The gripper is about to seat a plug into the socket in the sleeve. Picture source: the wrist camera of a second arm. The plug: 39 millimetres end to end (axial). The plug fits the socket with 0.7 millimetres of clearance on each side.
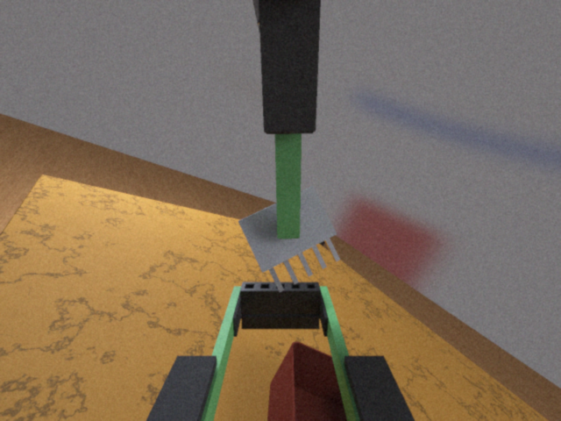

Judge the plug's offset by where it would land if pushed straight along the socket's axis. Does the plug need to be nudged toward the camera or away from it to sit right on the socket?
Away from it
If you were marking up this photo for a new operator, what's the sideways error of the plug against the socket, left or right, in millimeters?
Right, 15 mm
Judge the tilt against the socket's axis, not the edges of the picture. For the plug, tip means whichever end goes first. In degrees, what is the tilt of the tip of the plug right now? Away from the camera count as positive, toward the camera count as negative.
-15°
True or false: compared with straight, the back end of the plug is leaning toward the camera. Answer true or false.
false
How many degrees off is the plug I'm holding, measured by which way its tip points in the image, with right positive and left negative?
27°
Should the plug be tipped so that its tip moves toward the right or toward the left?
Its tip should move toward the left.
